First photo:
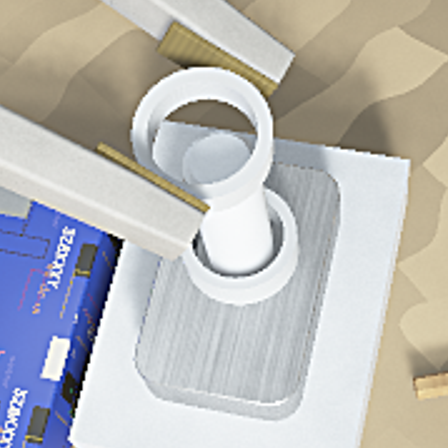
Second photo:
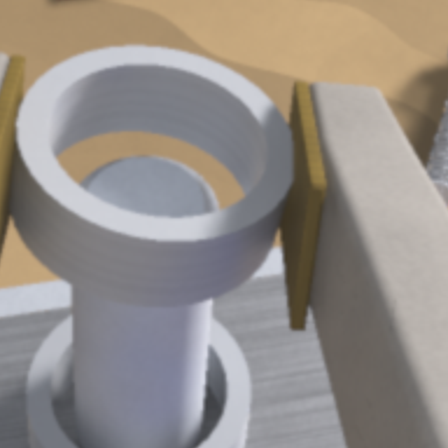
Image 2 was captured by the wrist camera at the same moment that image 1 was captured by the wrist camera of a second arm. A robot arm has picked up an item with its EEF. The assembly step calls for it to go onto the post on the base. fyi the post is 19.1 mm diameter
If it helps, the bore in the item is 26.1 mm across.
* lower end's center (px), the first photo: [205, 148]
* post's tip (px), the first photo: [219, 160]
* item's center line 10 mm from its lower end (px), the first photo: [202, 134]
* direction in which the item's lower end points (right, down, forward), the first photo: [-0.07, 0.28, 0.96]
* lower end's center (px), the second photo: [145, 204]
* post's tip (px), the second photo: [144, 203]
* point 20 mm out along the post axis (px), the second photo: [147, 96]
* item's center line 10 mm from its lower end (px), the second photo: [157, 145]
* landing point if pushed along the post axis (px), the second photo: [144, 224]
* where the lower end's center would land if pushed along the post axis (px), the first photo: [207, 156]
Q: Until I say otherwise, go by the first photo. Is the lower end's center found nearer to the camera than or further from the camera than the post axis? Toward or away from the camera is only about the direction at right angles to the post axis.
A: further
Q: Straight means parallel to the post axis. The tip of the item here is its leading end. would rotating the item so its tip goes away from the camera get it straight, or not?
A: no
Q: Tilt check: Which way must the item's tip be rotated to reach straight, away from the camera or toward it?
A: The tip must be rotated 10° toward the camera.
